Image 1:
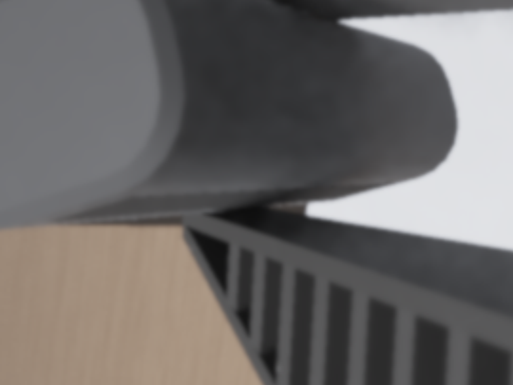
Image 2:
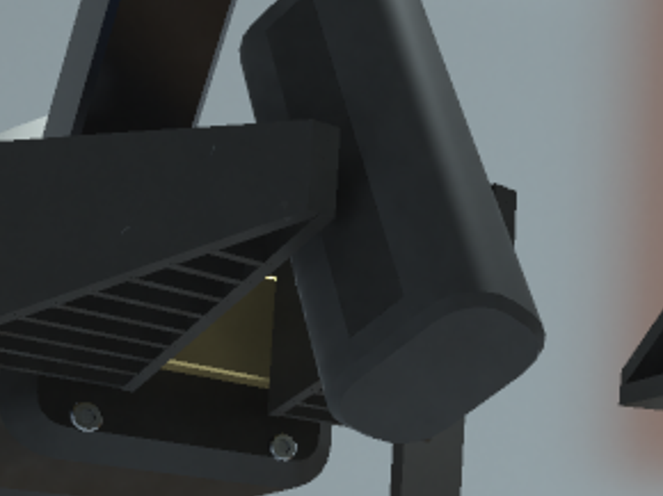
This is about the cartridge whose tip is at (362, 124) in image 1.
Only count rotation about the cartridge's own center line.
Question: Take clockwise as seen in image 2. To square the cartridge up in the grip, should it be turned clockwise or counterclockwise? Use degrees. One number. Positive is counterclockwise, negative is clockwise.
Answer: 19
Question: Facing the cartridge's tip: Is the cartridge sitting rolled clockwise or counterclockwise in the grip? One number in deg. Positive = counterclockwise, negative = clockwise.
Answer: -19
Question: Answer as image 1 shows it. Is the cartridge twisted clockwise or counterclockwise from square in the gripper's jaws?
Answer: counterclockwise
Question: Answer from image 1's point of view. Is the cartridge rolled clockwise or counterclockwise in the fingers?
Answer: counterclockwise
